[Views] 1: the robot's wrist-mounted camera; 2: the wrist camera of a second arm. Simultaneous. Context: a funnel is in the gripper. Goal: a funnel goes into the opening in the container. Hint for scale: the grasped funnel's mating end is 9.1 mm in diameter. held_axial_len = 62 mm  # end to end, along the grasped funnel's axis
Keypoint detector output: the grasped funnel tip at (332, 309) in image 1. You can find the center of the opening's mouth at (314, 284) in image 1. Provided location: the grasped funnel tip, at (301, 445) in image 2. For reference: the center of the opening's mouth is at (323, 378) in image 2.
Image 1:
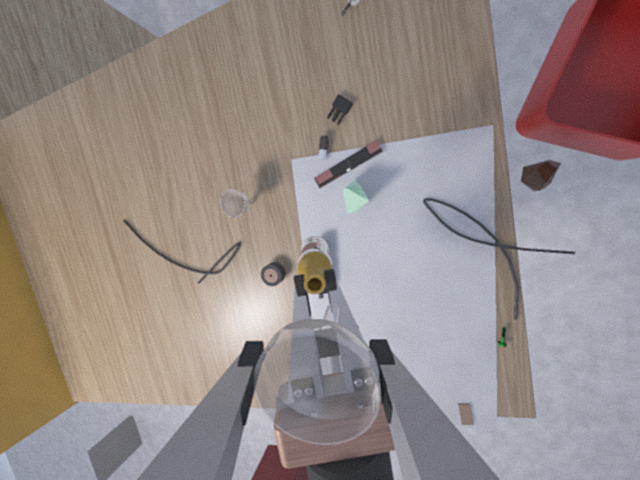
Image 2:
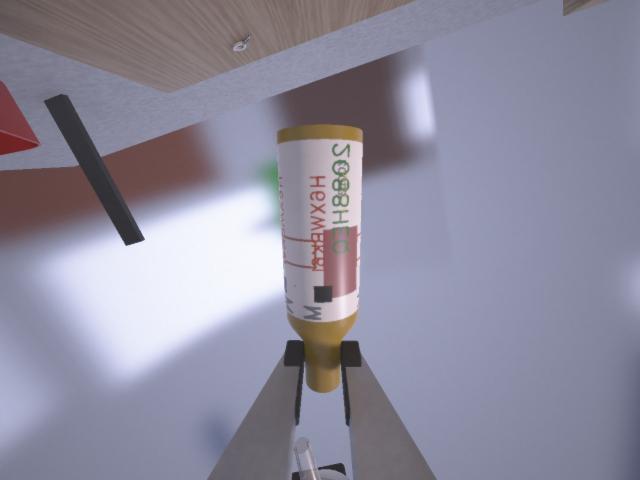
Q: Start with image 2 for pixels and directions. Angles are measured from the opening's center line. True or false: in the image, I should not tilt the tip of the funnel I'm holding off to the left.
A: True

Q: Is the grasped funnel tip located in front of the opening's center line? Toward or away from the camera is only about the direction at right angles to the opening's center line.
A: yes

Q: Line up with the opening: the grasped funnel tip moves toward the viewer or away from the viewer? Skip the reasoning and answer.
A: away

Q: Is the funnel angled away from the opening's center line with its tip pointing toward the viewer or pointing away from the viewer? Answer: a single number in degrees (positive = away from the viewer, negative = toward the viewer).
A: -1.1

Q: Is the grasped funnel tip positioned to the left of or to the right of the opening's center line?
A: left

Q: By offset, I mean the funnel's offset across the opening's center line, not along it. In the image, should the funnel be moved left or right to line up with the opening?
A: Right
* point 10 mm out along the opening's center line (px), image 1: (314, 290)
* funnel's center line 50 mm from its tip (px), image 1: (319, 368)
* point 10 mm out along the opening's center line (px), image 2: (323, 397)
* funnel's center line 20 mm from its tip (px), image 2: (309, 476)
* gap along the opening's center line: 31.5 mm
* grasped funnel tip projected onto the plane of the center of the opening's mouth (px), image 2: (299, 386)
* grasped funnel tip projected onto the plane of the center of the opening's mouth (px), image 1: (329, 287)
